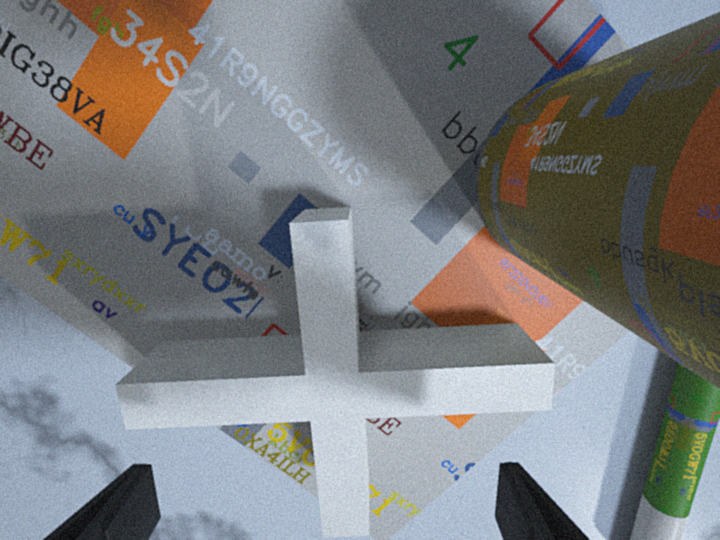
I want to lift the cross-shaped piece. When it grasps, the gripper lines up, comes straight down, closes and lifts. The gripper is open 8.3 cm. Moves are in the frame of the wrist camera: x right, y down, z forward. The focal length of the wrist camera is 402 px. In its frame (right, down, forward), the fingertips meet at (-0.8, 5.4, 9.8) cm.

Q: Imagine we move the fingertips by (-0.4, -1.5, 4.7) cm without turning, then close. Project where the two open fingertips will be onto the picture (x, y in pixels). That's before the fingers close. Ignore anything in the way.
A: (212, 377) and (441, 376)

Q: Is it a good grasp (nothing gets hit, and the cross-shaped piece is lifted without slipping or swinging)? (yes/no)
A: no
